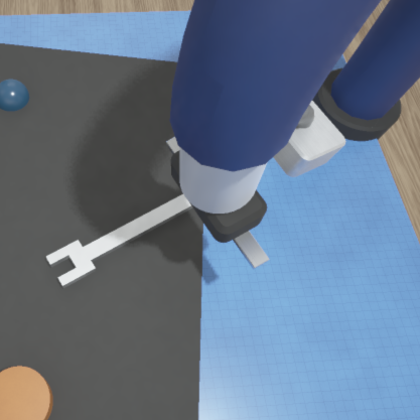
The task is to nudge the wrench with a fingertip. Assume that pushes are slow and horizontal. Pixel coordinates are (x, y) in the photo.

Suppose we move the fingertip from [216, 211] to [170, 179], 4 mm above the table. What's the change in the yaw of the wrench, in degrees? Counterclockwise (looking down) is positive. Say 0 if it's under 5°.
22
